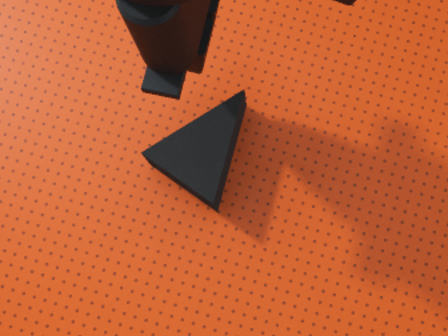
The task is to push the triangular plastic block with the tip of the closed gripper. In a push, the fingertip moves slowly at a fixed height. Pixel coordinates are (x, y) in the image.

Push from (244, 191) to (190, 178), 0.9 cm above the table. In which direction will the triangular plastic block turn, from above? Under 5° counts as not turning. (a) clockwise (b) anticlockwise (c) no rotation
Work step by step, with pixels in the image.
In the image, it goes mostly left.
The center of mass is at (202, 154).
The push's line passes below the center of mass.
Pushing left, below the center of mass, turns it clockwise.
Answer: a
